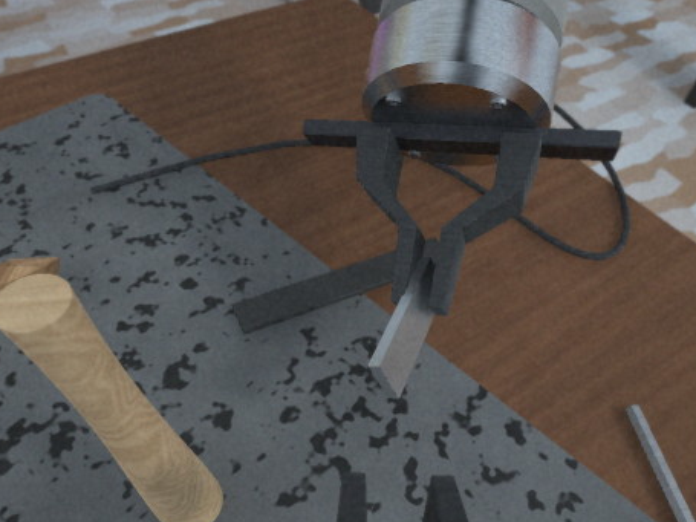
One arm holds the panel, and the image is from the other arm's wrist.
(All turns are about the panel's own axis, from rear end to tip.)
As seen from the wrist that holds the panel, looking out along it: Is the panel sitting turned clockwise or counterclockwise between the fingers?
Clockwise
